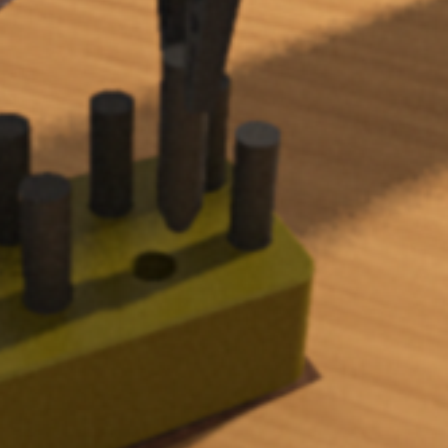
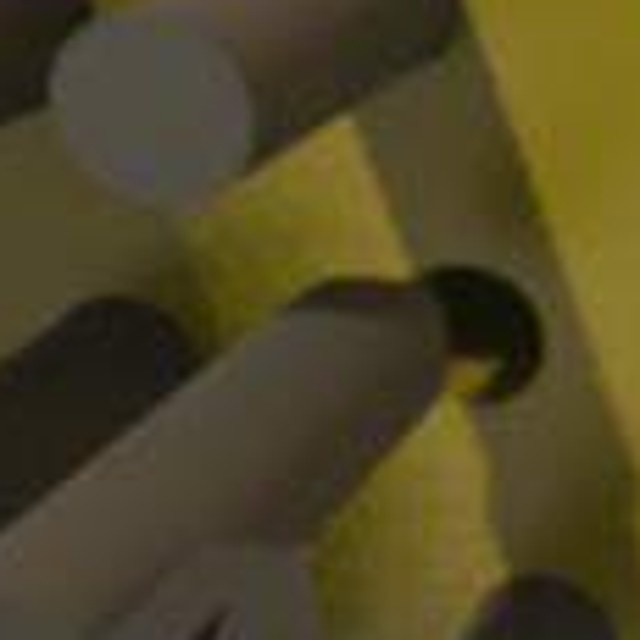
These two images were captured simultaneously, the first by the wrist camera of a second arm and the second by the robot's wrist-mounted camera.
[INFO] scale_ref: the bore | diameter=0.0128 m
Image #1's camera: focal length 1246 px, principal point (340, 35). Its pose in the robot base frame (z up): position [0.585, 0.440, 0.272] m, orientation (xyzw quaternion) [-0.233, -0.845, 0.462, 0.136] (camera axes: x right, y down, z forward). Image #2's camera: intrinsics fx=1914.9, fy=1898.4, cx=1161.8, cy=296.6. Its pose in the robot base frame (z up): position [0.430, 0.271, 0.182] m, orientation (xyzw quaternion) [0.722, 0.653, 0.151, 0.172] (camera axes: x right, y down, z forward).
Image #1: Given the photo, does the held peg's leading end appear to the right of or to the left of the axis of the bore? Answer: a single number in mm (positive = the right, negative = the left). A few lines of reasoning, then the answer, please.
Tip at (178, 225), bore at (153, 266)
Gap along the axis ≈ 12.1 mm
Pushed straight in, it lands at (177, 261)
Its miss has a component of 23.7 px to the right
Scale that way ≈ 3.8 px/mm
Offset = 23.7 / 3.8 = 6.2 mm
Answer: 6.2
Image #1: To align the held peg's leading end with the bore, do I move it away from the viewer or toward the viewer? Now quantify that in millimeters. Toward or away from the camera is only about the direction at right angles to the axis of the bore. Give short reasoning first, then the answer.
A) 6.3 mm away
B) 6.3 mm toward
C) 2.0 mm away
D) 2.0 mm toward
Image #1: tip at (178, 225), bore at (153, 266)
Image #2: tip at (404, 316), bore at (468, 336)
Let g be the gap along the axis, d the offset away from image #1's camera, and s the offset to the right in image #1
s ≈ 6.2 mm
In image #1 it looks 10.5 mm out along the axis: 0.76 g + 0.65 d - 0.01 s = 10.5
In image #2 it looks -4.4 mm across the axis (right is positive): -0.91 d - 0.42 s = -4.4
Solving: g = 12.2 mm, d = 2.0 mm
Answer: D
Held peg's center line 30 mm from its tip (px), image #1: (182, 131)
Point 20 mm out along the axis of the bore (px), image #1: (155, 206)
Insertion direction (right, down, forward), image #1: [-0.10, 0.87, 0.49]
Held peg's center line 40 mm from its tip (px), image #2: (127, 577)
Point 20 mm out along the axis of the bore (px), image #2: (371, 439)
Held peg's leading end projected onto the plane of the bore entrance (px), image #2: (461, 262)
